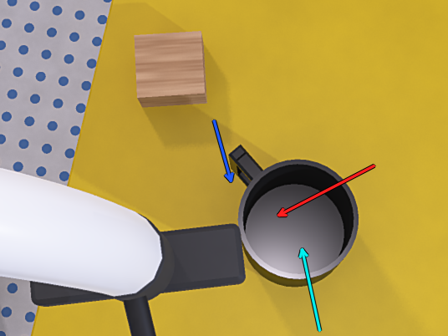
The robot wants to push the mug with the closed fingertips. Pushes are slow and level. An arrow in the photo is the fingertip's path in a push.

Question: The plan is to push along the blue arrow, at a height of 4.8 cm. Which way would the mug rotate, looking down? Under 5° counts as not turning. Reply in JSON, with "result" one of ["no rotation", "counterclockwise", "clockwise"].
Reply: {"result": "counterclockwise"}
